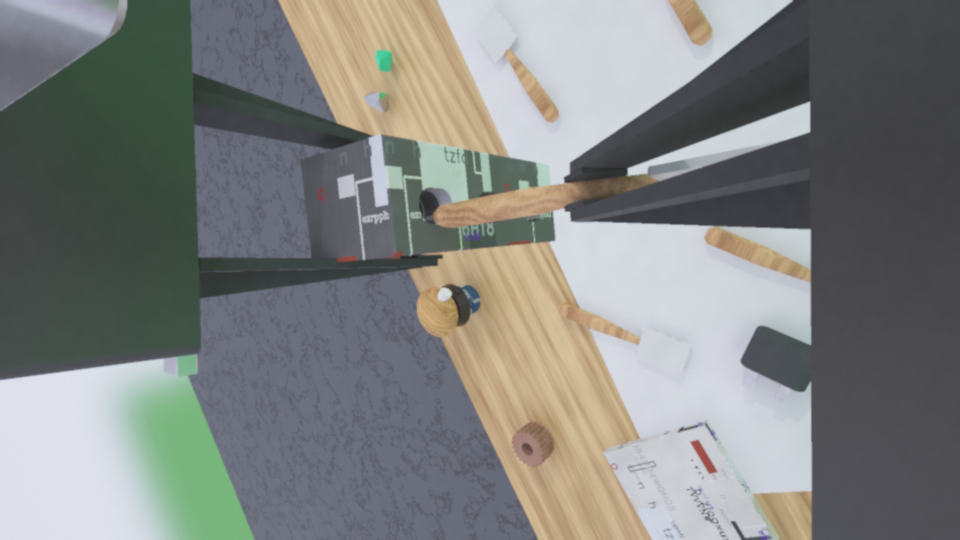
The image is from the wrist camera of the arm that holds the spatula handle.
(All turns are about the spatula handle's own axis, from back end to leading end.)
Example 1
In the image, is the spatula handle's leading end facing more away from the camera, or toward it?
away
